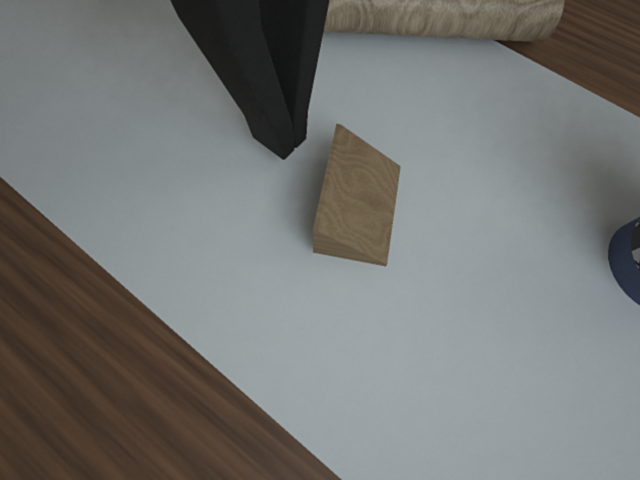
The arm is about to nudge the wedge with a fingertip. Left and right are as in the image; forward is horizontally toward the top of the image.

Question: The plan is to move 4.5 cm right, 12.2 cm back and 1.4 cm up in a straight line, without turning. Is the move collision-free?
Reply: No.
